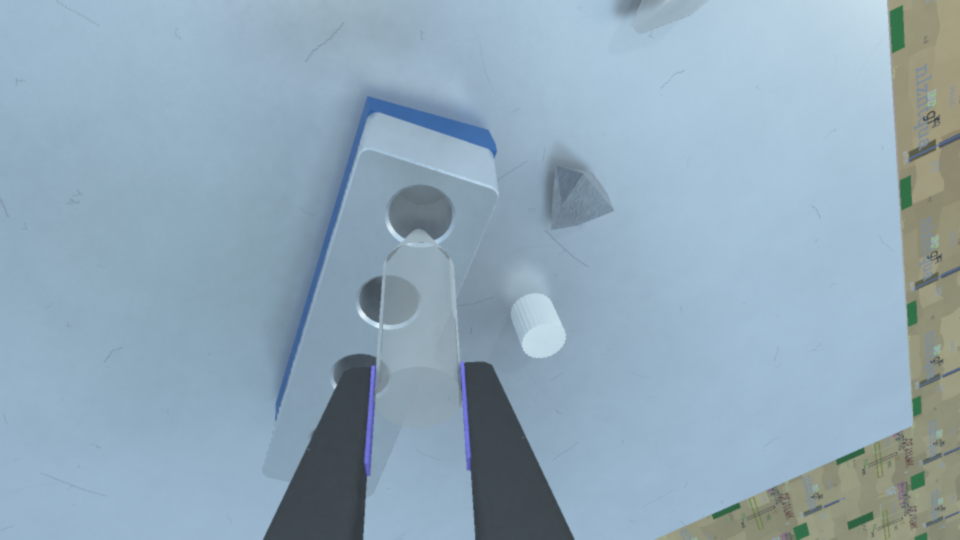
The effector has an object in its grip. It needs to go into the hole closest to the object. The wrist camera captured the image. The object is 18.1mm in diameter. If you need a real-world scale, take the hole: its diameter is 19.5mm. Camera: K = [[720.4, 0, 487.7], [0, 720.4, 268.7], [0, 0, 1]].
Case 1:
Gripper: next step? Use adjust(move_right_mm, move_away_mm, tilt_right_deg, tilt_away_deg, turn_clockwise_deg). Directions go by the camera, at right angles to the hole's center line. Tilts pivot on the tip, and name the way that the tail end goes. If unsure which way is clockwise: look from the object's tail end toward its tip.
adjust(0.2, 6.0, -2, -4, 0)
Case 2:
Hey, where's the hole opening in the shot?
(420, 216)
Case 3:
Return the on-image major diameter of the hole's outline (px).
64 px
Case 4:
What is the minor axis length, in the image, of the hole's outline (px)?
56 px
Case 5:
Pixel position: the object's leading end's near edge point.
(419, 229)
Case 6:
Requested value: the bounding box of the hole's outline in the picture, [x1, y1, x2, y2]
[388, 187, 452, 244]
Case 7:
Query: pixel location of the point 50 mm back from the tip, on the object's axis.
(418, 363)
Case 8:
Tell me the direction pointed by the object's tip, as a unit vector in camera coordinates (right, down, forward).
[-0.08, -0.59, 0.80]
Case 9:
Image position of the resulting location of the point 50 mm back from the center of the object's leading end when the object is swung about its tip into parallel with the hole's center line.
(412, 350)
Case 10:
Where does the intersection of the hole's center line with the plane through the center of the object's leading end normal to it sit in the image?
(418, 254)
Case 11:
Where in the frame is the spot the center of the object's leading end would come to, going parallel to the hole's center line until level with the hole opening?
(420, 199)
